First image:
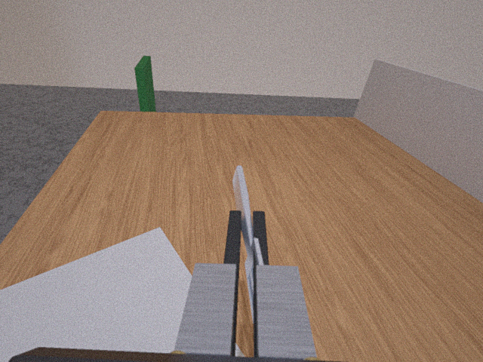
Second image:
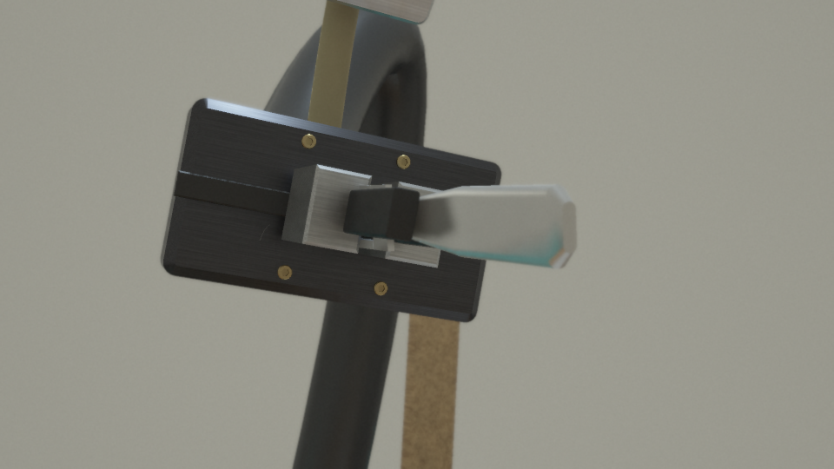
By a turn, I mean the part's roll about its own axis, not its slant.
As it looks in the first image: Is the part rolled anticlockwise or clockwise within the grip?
clockwise
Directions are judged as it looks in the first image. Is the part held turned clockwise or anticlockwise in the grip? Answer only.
clockwise
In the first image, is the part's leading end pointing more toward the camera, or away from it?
away
